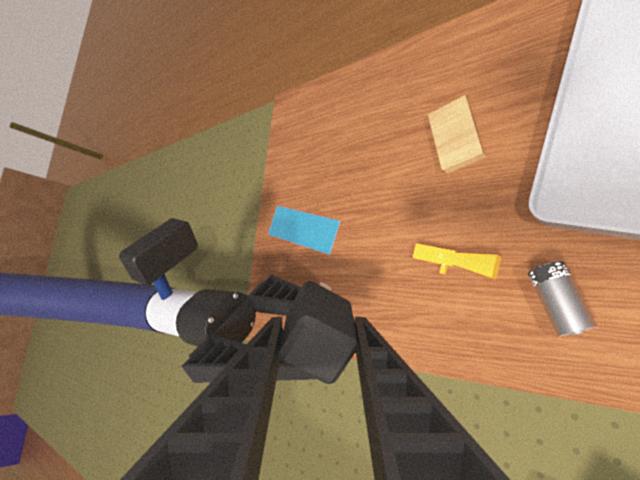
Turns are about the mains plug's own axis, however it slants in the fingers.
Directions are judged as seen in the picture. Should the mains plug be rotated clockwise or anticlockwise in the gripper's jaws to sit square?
Anticlockwise

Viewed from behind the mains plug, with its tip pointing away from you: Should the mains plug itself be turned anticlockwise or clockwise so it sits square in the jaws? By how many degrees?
Anticlockwise, 30°

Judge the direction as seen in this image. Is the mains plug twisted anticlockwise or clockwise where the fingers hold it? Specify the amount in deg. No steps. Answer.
Clockwise, 30°

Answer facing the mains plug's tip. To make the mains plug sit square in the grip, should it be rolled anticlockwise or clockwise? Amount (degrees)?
Clockwise, 30°
